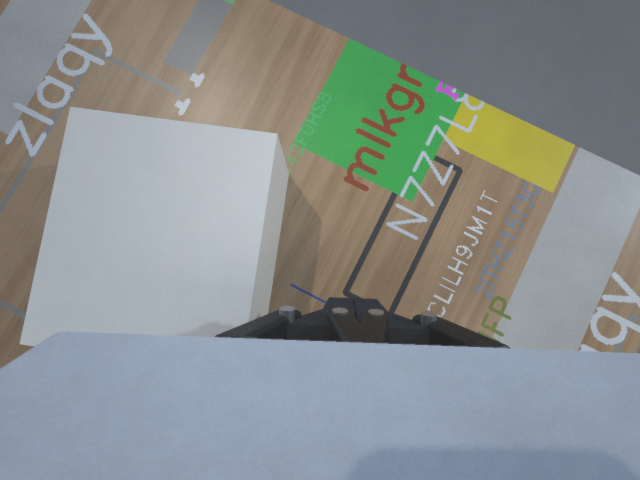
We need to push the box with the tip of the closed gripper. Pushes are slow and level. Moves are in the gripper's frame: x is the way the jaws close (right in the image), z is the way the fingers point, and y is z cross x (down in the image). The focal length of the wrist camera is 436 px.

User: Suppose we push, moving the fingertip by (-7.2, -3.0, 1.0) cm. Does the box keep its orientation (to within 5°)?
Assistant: Yes
